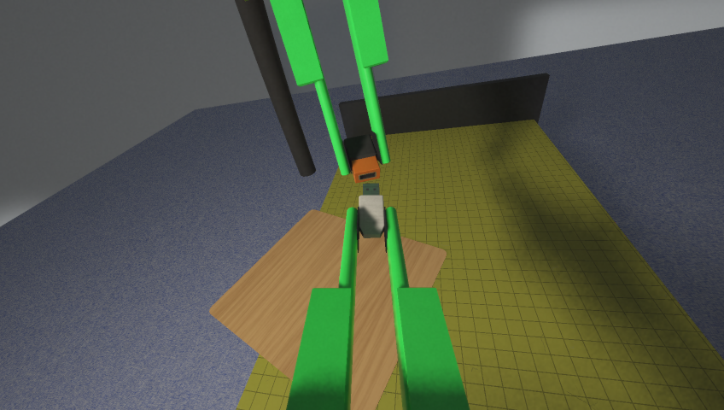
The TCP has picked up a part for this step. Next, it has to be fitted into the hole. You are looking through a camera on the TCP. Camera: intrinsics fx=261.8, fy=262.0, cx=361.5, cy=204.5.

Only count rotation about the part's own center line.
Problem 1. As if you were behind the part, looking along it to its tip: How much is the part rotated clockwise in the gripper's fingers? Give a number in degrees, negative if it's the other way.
0.0
